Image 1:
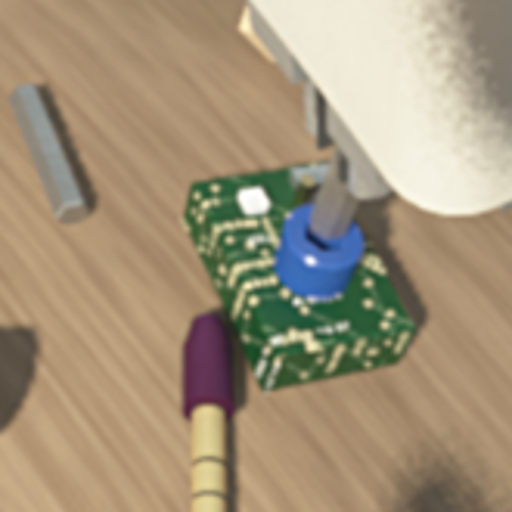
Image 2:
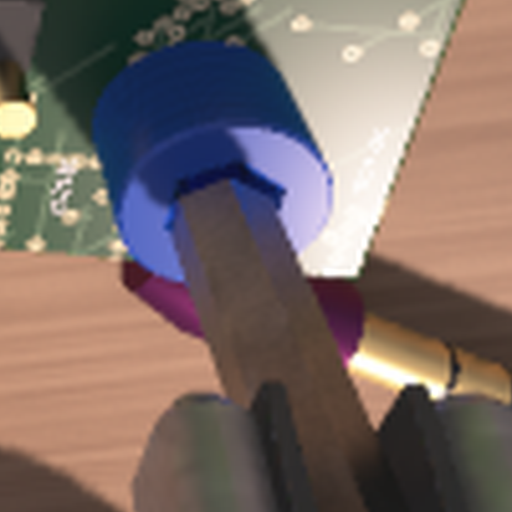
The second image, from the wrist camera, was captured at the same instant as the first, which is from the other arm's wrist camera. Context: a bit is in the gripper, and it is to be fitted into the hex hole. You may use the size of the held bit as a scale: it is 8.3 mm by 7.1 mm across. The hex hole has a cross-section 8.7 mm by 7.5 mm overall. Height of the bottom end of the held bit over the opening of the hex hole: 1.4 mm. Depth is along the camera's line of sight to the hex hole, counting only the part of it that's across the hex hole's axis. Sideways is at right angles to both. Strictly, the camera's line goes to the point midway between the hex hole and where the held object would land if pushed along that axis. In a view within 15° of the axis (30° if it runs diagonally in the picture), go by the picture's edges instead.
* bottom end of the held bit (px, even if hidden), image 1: x=326, y=226
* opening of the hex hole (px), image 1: x=324, y=234
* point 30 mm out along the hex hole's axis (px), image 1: x=362, y=132
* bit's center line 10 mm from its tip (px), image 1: x=339, y=194
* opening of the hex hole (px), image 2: x=225, y=209
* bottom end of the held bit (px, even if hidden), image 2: x=219, y=215
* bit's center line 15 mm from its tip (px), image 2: x=276, y=361
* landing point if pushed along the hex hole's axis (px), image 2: x=215, y=203
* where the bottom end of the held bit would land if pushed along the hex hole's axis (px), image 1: x=325, y=231
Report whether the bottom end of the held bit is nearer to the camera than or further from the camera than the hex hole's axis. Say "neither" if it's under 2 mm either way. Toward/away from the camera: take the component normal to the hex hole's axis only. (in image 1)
neither
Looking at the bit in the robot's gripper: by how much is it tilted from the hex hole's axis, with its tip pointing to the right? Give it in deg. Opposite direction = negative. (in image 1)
-0.8
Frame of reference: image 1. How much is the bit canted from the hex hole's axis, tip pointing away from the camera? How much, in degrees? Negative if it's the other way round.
0.1
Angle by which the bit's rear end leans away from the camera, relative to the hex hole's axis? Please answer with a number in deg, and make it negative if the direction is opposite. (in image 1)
-0.1
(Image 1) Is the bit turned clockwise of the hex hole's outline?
No.
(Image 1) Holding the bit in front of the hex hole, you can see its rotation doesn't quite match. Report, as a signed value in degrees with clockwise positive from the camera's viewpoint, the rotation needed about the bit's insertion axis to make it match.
+5.8 degrees
